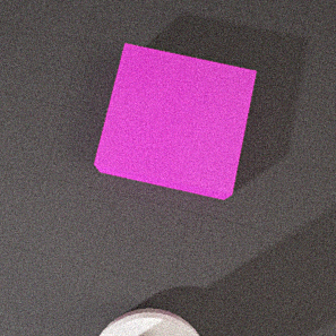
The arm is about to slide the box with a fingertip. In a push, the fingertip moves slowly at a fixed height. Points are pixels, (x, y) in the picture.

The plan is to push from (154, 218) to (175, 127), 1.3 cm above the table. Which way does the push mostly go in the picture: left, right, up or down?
up

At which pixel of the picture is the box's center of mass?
(175, 123)

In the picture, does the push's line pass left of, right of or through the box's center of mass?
Through it

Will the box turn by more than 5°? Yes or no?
No
